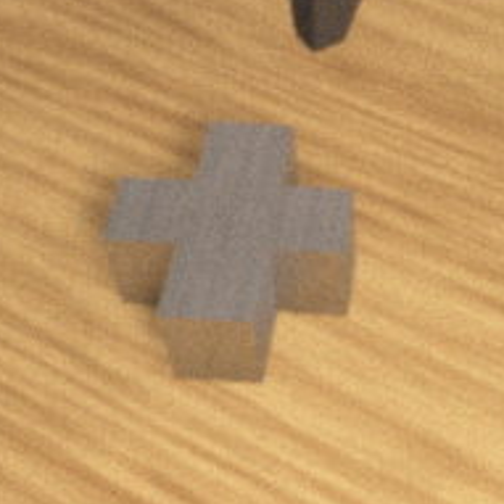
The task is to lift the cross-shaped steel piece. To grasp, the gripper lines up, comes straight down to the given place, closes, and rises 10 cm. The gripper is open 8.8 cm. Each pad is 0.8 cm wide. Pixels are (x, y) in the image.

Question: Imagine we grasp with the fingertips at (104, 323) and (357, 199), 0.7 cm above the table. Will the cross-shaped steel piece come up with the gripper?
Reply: Yes.
